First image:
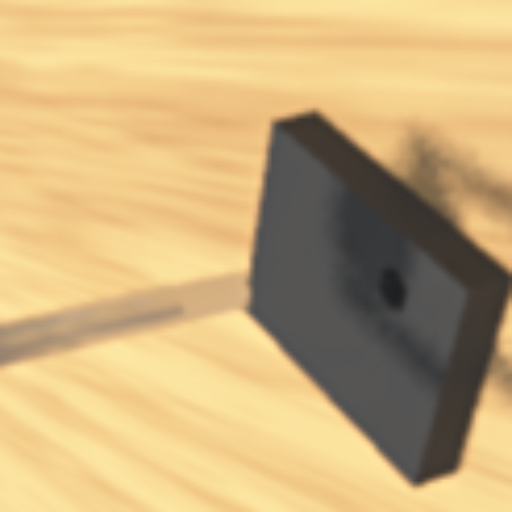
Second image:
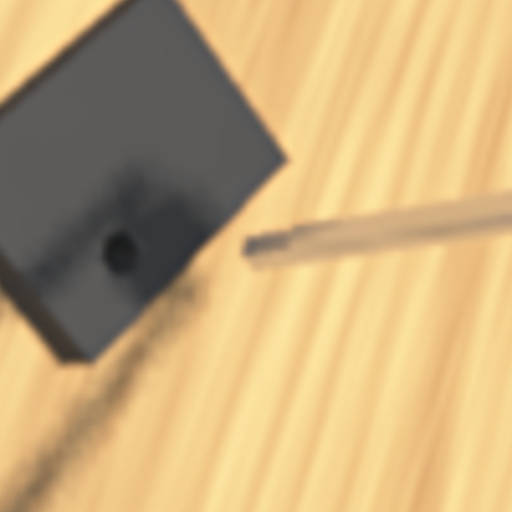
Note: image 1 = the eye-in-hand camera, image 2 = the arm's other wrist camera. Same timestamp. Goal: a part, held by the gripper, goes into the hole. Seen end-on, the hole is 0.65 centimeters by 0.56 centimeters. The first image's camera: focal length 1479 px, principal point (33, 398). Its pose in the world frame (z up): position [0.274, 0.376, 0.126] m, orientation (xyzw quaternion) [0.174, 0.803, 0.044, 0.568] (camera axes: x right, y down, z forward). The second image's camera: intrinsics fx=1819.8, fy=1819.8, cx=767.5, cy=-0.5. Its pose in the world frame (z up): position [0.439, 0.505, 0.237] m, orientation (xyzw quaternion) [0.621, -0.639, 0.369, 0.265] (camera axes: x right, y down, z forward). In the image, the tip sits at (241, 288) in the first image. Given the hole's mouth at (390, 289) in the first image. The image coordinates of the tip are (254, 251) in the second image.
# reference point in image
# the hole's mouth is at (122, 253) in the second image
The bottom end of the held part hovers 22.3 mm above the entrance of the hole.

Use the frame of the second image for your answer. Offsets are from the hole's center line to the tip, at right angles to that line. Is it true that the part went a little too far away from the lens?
Yes
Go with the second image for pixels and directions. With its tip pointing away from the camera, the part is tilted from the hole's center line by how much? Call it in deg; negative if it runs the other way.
-3
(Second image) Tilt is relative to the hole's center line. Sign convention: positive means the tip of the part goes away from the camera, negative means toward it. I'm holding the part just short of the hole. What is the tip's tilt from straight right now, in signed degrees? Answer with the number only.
-3
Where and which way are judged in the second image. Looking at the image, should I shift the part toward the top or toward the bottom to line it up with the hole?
Shift it toward the top of the image.
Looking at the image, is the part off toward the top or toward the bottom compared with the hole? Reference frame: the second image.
It's off toward the bottom of the image.
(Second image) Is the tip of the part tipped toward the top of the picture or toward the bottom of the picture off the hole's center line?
down
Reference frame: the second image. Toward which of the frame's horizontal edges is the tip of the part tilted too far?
Toward the bottom edge
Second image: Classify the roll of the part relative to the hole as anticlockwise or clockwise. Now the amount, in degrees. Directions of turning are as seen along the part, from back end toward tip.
Unclear from this view: probably between 15° clockwise and 16° anticlockwise. A closer look or another angle would help.
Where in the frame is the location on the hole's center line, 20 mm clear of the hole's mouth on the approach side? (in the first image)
(266, 327)
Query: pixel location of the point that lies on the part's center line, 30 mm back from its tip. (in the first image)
(27, 338)
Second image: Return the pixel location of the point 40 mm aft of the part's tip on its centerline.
(470, 218)
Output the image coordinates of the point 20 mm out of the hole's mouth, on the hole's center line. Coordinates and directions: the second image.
(209, 244)
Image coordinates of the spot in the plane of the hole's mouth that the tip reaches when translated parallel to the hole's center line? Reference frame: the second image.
(156, 261)
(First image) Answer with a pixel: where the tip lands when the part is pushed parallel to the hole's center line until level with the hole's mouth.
(381, 247)
